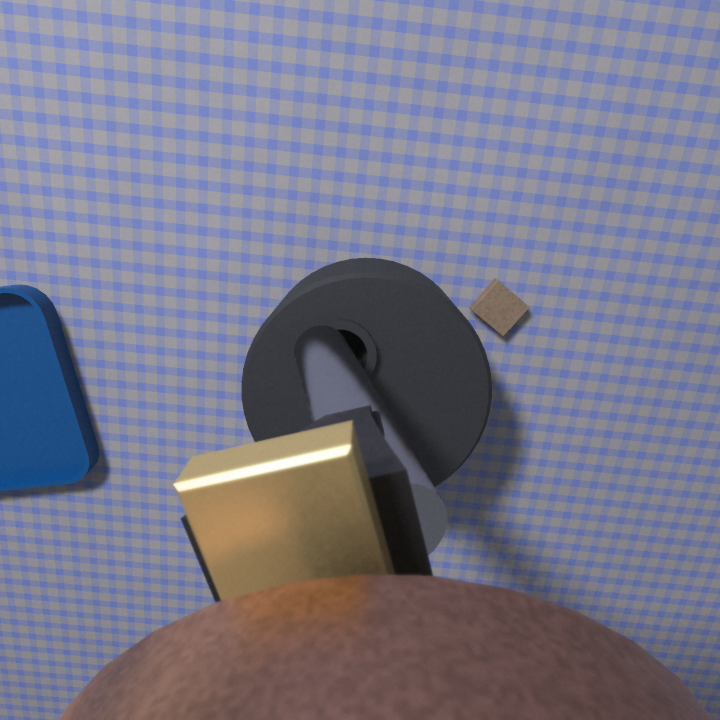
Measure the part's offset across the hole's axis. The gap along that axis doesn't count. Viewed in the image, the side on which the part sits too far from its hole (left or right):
Left

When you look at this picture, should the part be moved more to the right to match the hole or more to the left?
right

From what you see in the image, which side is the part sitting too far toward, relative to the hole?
The left

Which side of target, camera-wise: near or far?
Near.

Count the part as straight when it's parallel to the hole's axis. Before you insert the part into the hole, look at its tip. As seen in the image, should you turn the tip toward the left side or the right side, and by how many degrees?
The right side, 13.1 degrees

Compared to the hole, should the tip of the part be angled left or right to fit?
Right.

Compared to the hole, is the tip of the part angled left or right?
Left.
